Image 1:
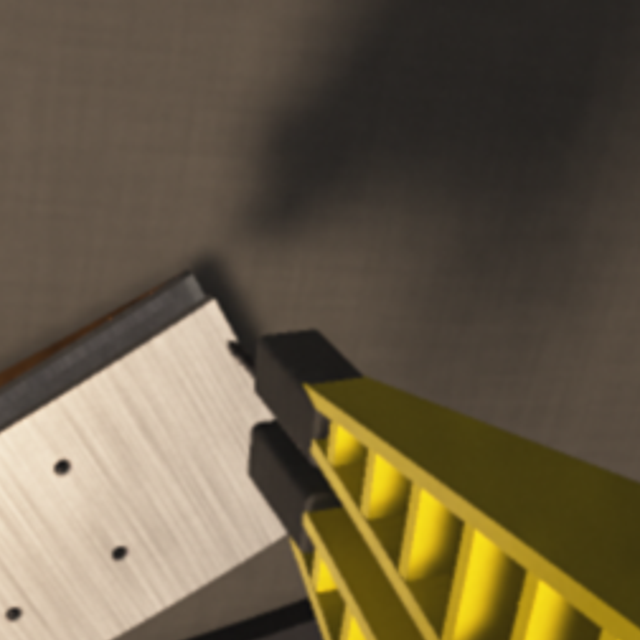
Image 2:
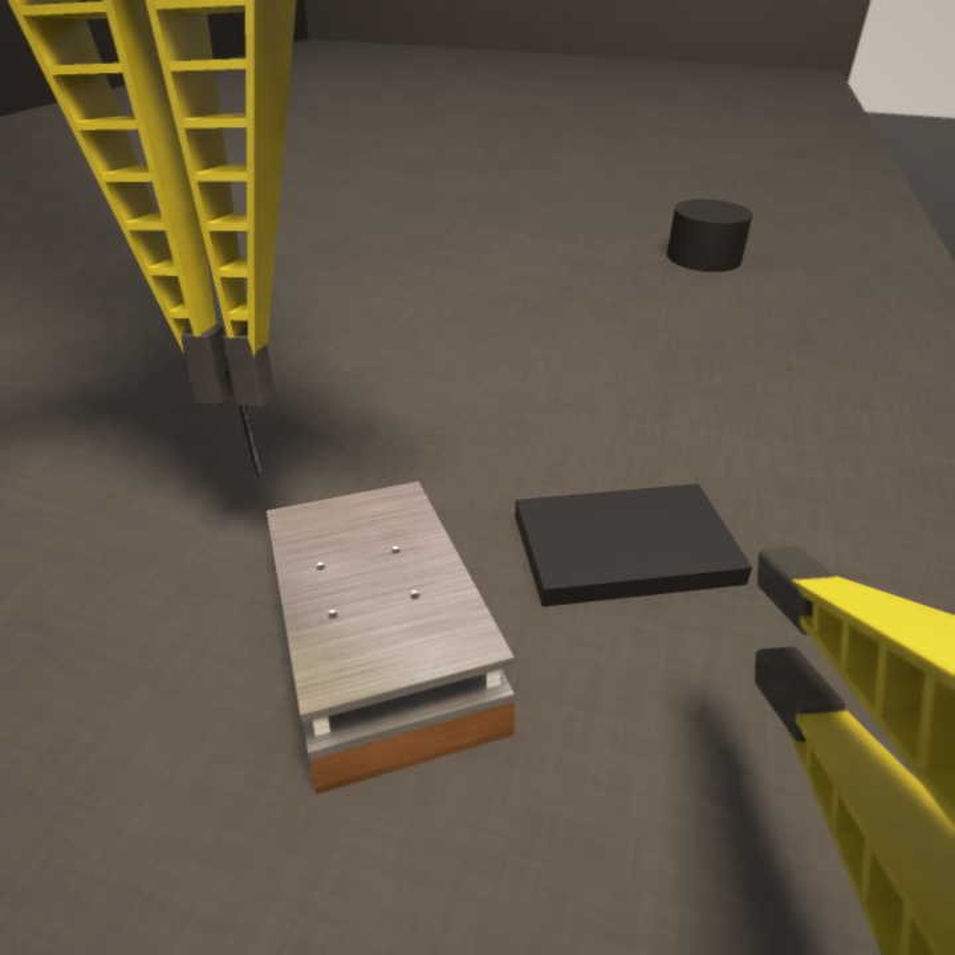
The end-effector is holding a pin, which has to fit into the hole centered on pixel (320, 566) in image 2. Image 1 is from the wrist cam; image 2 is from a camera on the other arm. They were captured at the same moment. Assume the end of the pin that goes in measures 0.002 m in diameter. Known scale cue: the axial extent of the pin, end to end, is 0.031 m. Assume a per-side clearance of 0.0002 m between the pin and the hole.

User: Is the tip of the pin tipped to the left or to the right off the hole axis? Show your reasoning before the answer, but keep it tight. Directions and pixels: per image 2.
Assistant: Tip at [260, 477]
20 mm back along its center line: [243, 410]
If it were straight, that would be at [247, 410]
The difference has a component of 3.3 px to the left
At about 4.06 px/mm, that's 3.3 / 4.06 = 0.8 mm
Its back end leans asin(0.8 / 20) = 2° that way, so its tip points to the right
Final answer: right

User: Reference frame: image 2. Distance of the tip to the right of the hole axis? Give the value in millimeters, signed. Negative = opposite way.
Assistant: -10.9

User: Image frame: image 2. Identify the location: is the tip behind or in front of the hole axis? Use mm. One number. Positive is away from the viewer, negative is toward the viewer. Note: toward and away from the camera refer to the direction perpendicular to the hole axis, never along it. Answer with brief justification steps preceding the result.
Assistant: Image 2: tip at [260, 477], hole at [320, 566]
Image 1: tip at [227, 340], hole at [62, 467]
Let g be the gap along the axis, d the offset away from image 2's camera, and s the offset to the right in image 2
s ≈ -10.9 mm
In image 2 it looks 26.4 mm out along the axis: 0.81 g + 0.58 d + 0.02 s = 26.4
In image 1 it looks 27.3 mm across the axis (right is positive): 0.99 d + 0.14 s = 27.3
Solving: g = 12.0 mm, d = 29.1 mm
Final answer: 29.1

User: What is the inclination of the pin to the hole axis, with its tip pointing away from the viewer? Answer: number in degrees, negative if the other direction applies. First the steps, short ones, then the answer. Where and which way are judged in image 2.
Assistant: If it were straight, the pin would be seen about 62° from end-on
It's seen about 63° from end-on
Its back end leans 63 - 62 = 1° away from the viewer, so its tip points toward the viewer
Final answer: -1
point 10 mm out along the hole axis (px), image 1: [77, 501]
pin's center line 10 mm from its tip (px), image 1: [252, 367]
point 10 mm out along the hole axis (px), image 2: [315, 533]
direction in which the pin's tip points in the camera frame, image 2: [0.08, 0.88, 0.46]
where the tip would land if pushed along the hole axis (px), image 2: [267, 514]
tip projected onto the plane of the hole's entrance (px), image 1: [201, 308]

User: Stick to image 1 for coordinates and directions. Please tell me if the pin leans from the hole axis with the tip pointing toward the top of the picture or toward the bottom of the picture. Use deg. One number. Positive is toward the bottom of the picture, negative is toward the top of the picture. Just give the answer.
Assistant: 3
